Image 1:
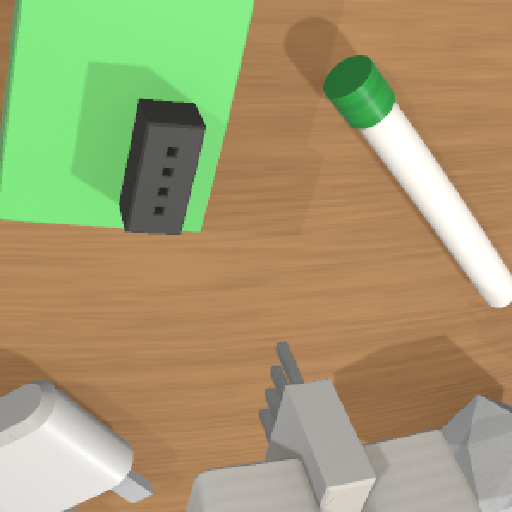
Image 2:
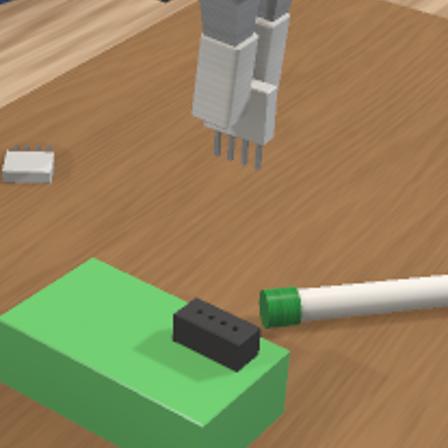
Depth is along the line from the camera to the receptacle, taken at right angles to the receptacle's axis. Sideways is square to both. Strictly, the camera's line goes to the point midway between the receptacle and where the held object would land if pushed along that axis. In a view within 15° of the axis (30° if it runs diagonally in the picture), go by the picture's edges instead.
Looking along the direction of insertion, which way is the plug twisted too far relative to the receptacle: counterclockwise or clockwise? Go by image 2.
counterclockwise
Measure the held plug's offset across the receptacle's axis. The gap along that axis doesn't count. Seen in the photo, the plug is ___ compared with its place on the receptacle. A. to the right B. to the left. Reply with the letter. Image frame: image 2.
A
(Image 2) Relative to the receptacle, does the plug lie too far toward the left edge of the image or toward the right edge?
It lies too far toward the right edge.
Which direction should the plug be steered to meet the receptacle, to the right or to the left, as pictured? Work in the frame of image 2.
It should be steered to the left.
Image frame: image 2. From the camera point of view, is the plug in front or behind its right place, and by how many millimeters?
Behind, 4 mm
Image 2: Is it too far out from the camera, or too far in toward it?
Too far out from the camera, 4 mm.
